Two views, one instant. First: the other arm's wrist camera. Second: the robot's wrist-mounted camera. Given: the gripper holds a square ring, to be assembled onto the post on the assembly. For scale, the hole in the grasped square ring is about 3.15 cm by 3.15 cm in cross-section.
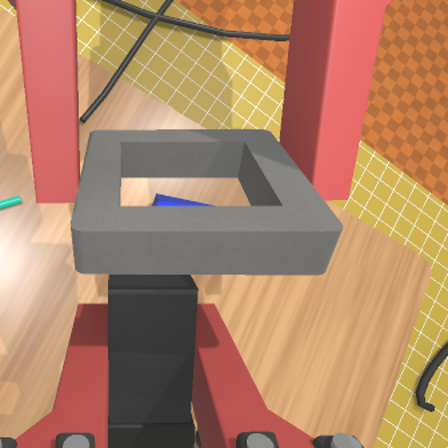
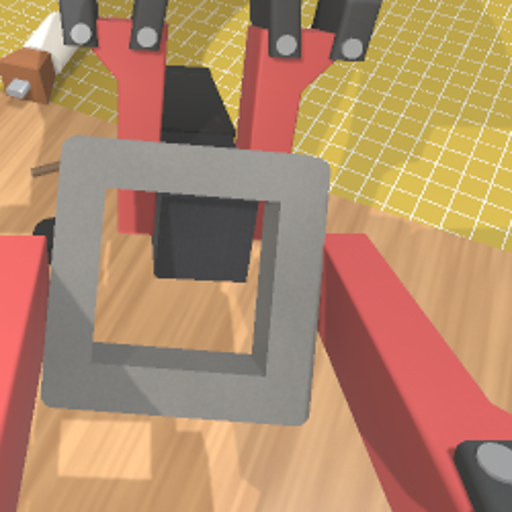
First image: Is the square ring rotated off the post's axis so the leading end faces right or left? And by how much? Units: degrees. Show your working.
Leading end at [185, 208]
10 mm back along its center line: [189, 170]
If it were straight, that would be at [188, 166]
The difference has a component of 1.4 px right
At about 4.44 px/mm, that's 1.4 / 4.44 = 0.3 mm
Its rear end leans asin(0.3 / 10) = 2° that way, so its leading end points left
=> 2 degrees left
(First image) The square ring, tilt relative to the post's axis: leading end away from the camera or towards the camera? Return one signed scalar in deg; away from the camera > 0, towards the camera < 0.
21
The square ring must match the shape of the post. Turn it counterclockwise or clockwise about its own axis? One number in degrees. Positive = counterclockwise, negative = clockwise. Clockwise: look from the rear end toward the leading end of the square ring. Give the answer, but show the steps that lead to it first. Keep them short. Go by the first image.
Across its leading end, its midline runs from [84, 208] to [288, 208]
Matched to the post, that would run from [84, 210] to [287, 206]
So it's rolled about 2° clockwise
=> 2
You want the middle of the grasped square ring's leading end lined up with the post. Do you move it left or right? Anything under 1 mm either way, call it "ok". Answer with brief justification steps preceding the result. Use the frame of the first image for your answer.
Leading end at [185, 208], post at [149, 273]
Gap along the axis ≈ 18.4 mm
Pushed straight on, it lands at [182, 280]
Its miss has a component of 33.3 px right
Scale that way ≈ 3.9 px/mm
Offset = 33.3 / 3.9 = 8.5 mm
=> left
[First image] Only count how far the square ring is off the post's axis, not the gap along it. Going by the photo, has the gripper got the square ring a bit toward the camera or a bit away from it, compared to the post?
A bit toward the camera, 4.0 mm.
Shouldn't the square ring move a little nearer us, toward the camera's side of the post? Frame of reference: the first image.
No
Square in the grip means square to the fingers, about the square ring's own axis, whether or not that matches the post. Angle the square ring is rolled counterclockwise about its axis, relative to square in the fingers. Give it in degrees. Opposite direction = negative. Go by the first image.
-5
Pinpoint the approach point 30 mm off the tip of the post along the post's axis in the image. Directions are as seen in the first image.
[152, 157]
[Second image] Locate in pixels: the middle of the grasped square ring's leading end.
[178, 268]
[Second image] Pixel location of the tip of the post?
[205, 240]
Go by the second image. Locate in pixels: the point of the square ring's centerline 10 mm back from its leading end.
[185, 282]
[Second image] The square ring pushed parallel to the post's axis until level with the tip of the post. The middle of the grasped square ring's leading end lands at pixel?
[172, 219]
